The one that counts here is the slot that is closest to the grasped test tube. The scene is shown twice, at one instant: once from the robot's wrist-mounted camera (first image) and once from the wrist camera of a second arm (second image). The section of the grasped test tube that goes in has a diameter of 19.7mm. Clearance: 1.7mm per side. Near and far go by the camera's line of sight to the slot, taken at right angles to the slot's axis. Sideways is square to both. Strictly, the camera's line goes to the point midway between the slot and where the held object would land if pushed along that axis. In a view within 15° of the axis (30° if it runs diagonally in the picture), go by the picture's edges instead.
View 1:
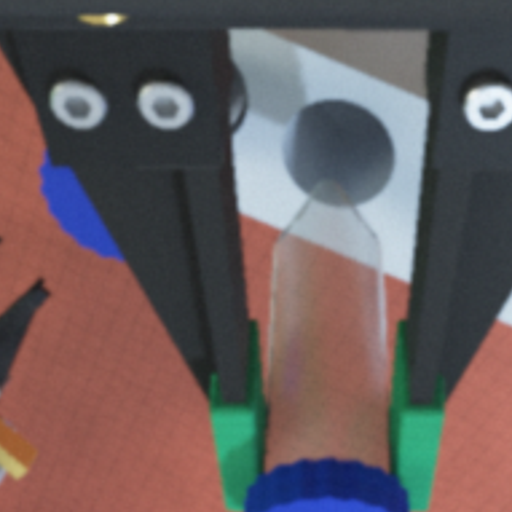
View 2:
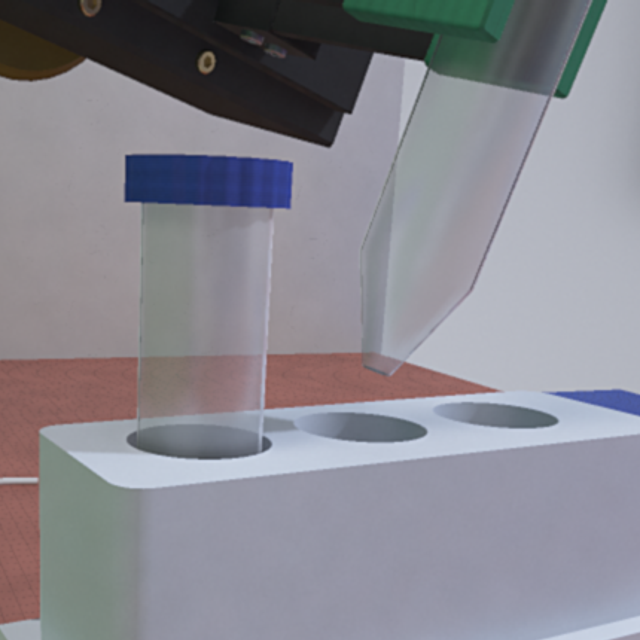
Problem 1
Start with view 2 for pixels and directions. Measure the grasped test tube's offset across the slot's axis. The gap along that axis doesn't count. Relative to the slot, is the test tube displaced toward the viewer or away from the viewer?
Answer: Toward the viewer
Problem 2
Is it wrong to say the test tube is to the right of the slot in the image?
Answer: No
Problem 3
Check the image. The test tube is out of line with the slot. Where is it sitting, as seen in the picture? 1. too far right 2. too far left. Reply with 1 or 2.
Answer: 1
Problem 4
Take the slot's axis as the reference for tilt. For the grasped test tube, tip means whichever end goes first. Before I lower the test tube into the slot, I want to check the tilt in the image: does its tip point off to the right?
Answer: No
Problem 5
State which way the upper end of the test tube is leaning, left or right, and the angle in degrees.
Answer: Right, 17 degrees
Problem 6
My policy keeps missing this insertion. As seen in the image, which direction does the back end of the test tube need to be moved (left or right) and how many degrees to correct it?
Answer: Left, 17 degrees
